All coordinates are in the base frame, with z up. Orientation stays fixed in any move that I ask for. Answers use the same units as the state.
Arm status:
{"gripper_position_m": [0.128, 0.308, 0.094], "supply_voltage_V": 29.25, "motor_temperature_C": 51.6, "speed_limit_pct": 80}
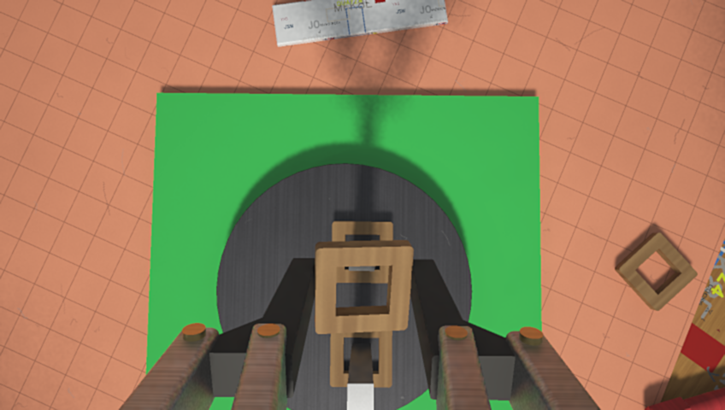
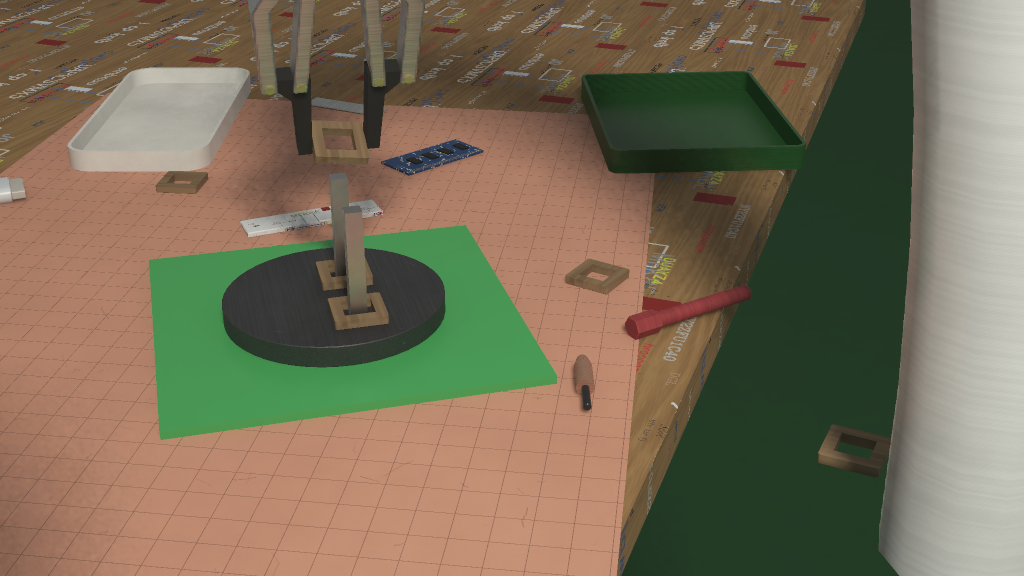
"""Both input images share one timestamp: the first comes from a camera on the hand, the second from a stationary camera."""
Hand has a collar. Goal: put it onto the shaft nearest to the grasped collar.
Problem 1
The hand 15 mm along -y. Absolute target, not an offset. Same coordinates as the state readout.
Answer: [0.128, 0.293, 0.094]
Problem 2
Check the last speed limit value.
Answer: 80%
